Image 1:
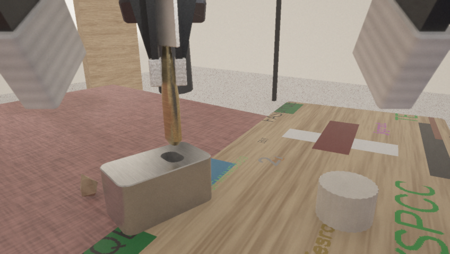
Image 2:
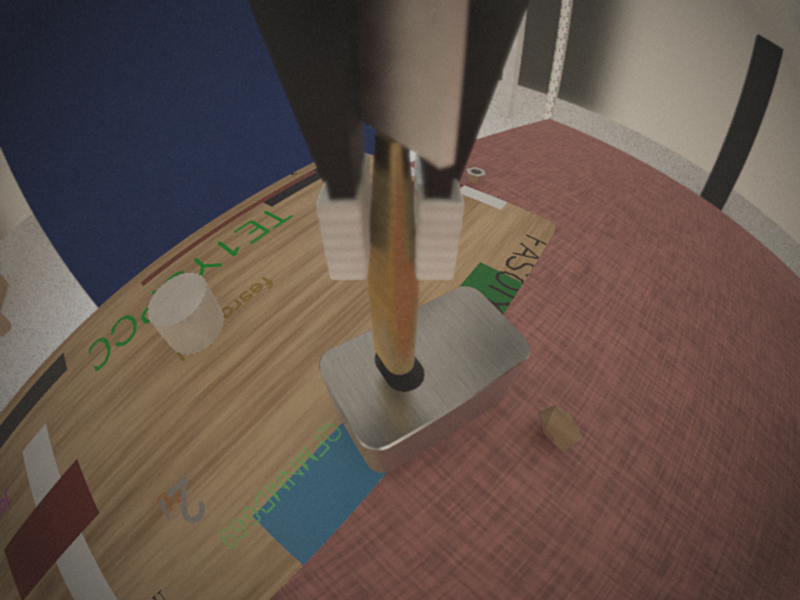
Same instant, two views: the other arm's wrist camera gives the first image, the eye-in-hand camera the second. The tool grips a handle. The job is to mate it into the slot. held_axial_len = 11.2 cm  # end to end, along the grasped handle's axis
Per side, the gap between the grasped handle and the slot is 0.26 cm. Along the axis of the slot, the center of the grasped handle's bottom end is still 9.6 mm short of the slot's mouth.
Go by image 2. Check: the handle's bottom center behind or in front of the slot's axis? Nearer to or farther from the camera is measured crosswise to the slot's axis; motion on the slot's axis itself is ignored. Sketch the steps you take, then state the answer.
Image 2: bottom at [393, 359], slot at [399, 366]
Image 1: bottom at [173, 143], slot at [172, 156]
Let g be the gap along the axis, d the offset away from image 2's camera, and s the offset to the right in image 2
s ≈ -1.9 mm
In image 2 it looks 2.0 mm out along the axis: 0.5 g + 0.87 d + 0.01 s = 2.0
In image 1 it looks 10.0 mm out along the axis: 0.91 g - 0.41 d + 0.01 s = 10.0
Solving: g = 9.6 mm, d = -3.2 mm
Final answer: in front

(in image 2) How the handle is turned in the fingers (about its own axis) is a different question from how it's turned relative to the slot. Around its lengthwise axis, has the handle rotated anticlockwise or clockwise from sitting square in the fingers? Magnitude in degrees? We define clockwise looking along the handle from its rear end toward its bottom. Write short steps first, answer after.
Across its bottom, its midline runs from [386, 363] to [400, 356]
Square in the fingers, that would run from [385, 359] to [401, 359]
So it's rolled about 32° anticlockwise
Final answer: 32° anticlockwise

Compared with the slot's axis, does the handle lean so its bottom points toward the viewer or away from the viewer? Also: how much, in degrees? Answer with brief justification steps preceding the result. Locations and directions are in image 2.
If it were straight, the handle would be seen about 31° from end-on
It's seen about 31° from end-on
Its rear end leans 31 - 31 = 0°
Final answer: 0°

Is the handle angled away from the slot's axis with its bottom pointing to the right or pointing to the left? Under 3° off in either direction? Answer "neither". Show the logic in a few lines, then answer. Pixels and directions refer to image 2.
Bottom at [393, 359]
50 mm back along its center line: [392, 236]
If it were straight, that would be at [390, 236]
The difference has a component of 2.2 px to the right
At about 4.76 px/mm, that's 2.2 / 4.76 = 0.5 mm
Its rear end leans asin(0.5 / 50) = 1° that way, so its bottom points to the left
Final answer: neither
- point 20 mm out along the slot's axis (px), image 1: [170, 132]
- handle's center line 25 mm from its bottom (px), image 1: [171, 112]
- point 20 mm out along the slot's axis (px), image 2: [399, 333]
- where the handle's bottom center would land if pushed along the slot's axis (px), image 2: [394, 373]
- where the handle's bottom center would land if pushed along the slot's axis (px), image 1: [174, 154]
